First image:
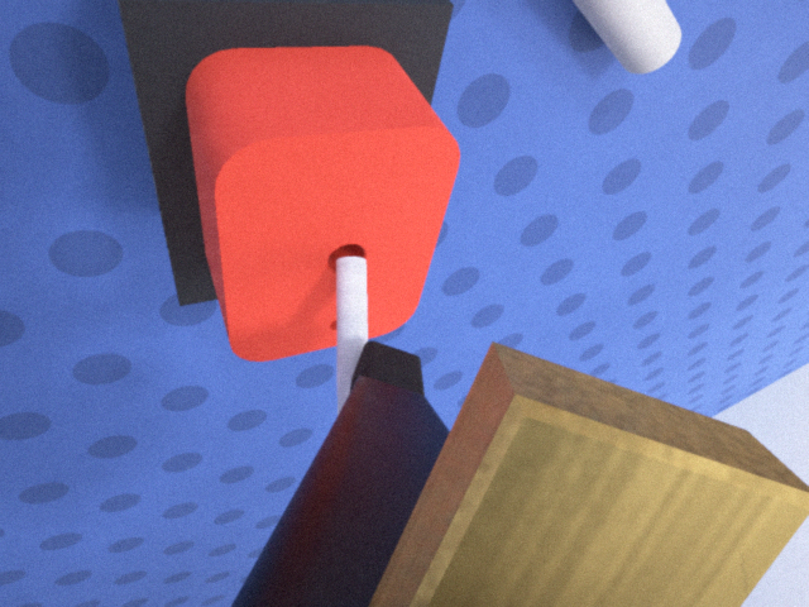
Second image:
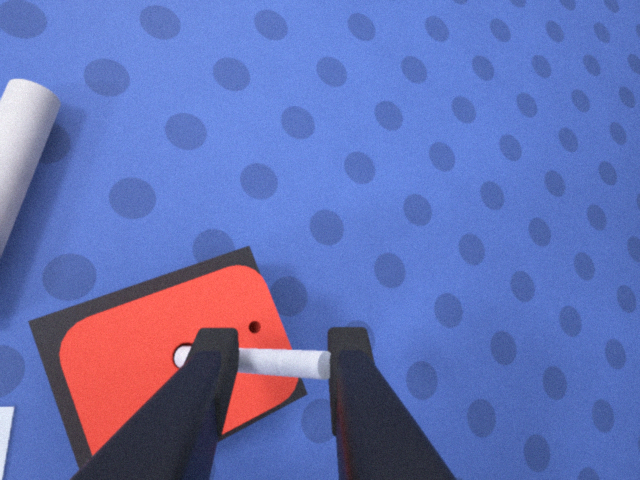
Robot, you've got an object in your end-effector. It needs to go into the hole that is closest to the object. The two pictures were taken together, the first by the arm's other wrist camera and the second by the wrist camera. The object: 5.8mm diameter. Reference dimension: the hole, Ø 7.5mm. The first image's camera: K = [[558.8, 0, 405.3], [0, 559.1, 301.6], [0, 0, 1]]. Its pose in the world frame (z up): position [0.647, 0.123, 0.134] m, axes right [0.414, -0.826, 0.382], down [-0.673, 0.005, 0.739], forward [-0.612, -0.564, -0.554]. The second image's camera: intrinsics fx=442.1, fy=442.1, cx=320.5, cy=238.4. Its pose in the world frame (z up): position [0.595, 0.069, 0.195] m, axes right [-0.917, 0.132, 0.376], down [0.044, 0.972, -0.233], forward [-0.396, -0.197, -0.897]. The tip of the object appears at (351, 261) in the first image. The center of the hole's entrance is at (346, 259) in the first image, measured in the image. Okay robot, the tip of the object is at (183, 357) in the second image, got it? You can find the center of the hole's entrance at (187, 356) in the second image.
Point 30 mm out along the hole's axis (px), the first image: (405, 385)
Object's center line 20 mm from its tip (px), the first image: (352, 365)
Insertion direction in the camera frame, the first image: [-0.38, -0.74, 0.55]
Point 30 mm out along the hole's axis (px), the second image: (201, 357)
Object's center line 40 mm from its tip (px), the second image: (295, 363)
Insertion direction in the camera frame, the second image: [-0.38, 0.23, 0.90]
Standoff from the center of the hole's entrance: 1.6 mm
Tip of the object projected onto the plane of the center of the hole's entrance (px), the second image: (183, 357)
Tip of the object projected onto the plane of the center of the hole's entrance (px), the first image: (348, 255)
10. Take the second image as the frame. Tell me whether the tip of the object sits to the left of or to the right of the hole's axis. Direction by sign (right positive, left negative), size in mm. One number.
-1.1
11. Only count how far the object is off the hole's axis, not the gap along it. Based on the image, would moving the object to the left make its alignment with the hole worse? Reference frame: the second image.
Yes
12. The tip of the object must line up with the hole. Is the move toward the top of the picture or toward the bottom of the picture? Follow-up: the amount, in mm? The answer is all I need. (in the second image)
Up, 0.2 mm
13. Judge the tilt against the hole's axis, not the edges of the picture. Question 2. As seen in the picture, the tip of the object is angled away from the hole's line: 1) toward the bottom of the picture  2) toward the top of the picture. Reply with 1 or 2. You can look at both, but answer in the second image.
2
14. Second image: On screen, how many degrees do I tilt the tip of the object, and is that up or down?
2°, down
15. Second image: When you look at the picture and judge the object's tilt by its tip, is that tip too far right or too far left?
The tip is too far left.
